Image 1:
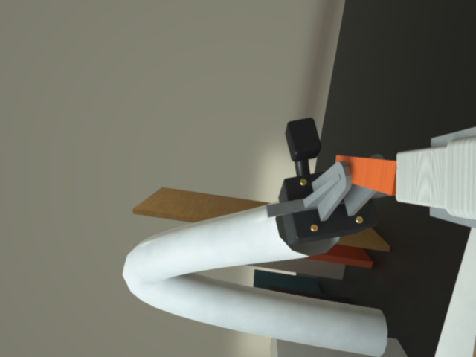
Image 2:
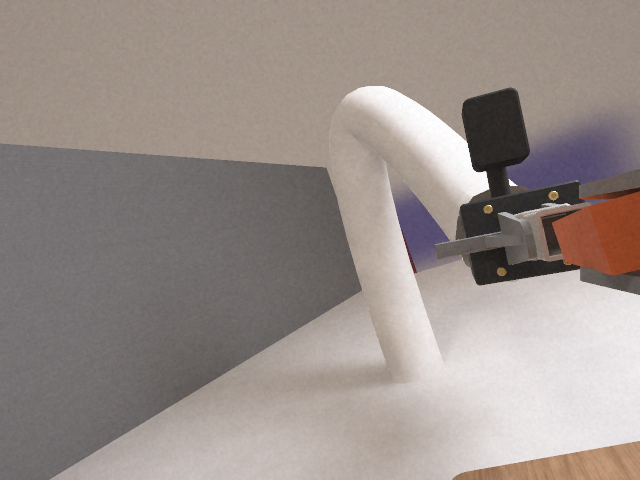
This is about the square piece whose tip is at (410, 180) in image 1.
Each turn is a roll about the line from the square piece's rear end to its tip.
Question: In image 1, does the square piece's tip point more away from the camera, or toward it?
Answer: toward
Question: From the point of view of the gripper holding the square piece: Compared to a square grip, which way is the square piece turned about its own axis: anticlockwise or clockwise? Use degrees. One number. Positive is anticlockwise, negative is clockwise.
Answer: 16
